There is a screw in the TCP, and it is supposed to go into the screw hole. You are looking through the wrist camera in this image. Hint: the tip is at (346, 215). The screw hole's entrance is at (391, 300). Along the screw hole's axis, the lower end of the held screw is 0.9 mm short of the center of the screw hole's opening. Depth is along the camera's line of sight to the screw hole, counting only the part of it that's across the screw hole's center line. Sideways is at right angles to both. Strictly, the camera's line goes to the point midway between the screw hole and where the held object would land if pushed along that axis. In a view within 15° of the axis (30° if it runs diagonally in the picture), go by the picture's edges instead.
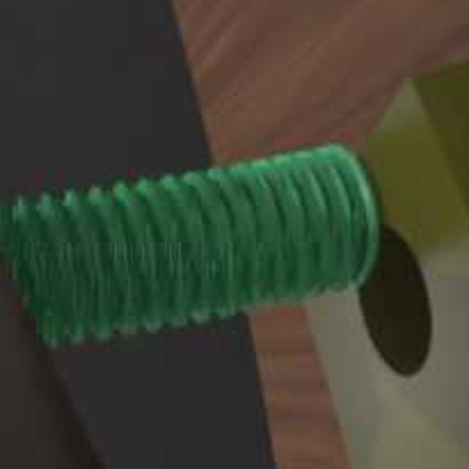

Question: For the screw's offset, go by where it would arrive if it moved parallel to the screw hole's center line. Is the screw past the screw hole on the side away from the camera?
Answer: Yes
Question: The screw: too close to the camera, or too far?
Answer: Too far
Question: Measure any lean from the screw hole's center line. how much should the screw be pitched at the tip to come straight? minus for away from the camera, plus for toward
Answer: +2°
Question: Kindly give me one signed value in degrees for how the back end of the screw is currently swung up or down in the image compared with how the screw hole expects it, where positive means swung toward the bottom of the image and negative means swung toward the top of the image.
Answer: -3°
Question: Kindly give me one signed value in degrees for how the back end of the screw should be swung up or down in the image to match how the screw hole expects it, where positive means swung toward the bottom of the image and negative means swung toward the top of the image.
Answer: +3°
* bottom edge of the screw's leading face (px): (359, 281)
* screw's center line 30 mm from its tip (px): (75, 267)
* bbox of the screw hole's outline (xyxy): [356, 223, 432, 376]
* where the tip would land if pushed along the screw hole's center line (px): (354, 213)
